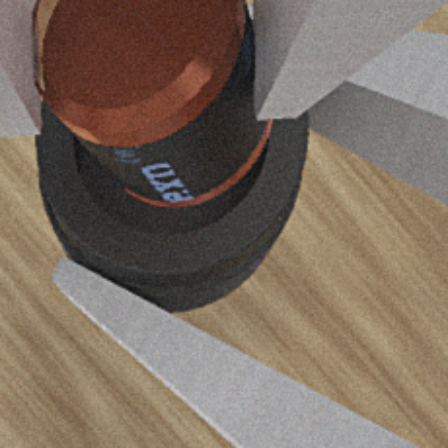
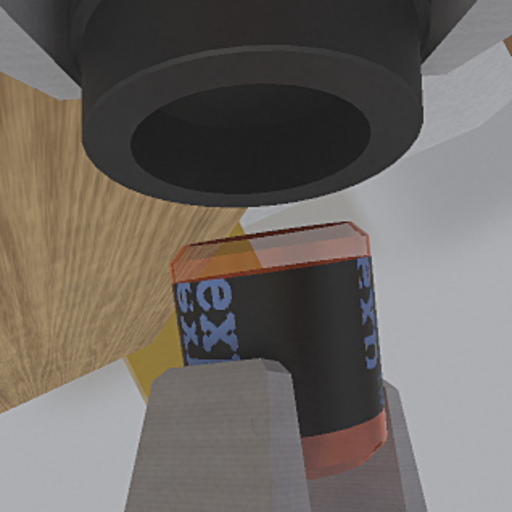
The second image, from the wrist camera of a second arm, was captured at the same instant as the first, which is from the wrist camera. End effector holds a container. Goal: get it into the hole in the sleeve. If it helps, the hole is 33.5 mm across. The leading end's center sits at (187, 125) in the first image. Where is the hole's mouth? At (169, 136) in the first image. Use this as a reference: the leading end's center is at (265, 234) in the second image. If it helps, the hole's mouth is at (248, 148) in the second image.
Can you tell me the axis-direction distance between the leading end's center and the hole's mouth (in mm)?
14
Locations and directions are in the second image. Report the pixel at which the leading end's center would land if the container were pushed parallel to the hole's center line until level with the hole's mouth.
(262, 134)
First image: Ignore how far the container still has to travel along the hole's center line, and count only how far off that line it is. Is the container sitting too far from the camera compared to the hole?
No
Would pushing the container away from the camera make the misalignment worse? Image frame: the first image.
No
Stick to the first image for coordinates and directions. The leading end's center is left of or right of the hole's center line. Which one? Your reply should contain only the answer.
right
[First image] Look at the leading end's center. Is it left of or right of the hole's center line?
right
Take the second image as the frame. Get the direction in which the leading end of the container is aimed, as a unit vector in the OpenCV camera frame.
[-0.14, -0.97, -0.18]
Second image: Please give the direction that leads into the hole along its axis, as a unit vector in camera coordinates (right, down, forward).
[-0.02, -1.00, 0.09]
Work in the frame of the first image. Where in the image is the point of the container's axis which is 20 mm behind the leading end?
(149, 59)
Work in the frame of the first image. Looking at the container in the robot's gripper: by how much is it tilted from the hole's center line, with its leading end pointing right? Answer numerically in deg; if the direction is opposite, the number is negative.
17
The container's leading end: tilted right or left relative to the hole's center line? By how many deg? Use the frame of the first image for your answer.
17° right
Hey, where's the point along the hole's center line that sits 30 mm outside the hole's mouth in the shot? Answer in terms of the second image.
(254, 358)
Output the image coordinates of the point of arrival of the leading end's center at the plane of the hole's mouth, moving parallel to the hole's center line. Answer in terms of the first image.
(184, 157)
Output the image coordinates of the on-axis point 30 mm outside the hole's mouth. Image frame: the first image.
(174, 50)
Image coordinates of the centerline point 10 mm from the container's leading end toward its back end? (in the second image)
(273, 308)
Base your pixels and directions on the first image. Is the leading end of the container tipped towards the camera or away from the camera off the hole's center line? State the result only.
towards
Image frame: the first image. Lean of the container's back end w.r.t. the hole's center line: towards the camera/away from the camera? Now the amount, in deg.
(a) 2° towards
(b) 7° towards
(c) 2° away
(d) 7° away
c
